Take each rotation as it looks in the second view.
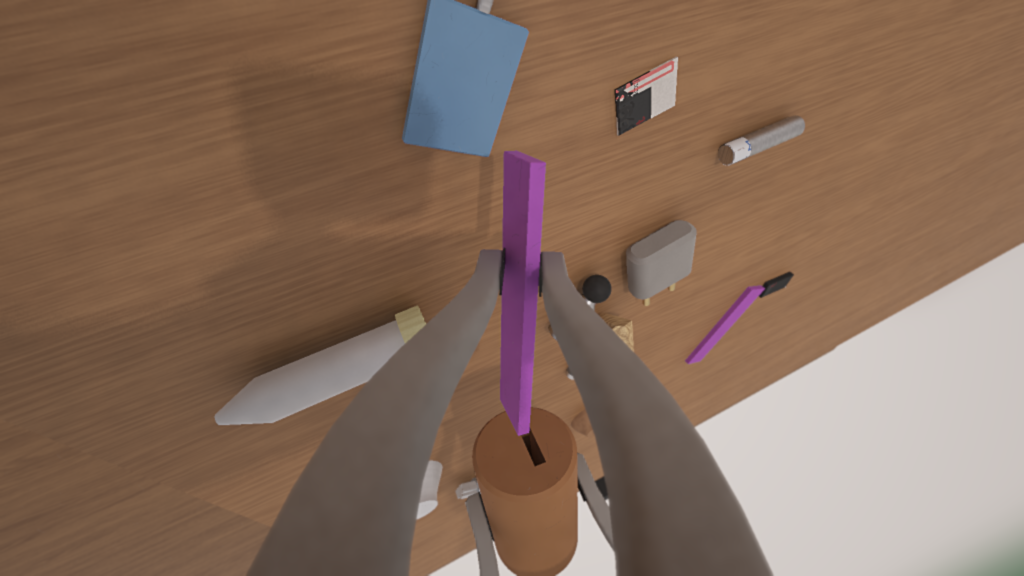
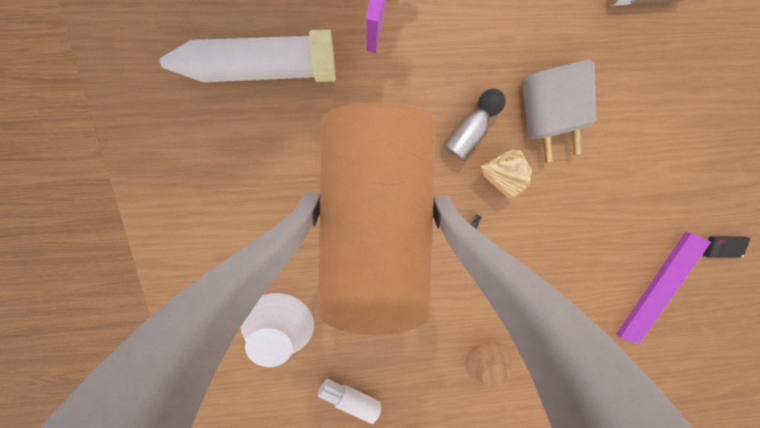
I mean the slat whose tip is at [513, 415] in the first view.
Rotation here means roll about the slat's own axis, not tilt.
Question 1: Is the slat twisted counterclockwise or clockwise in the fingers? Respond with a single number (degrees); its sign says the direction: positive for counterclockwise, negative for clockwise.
-23
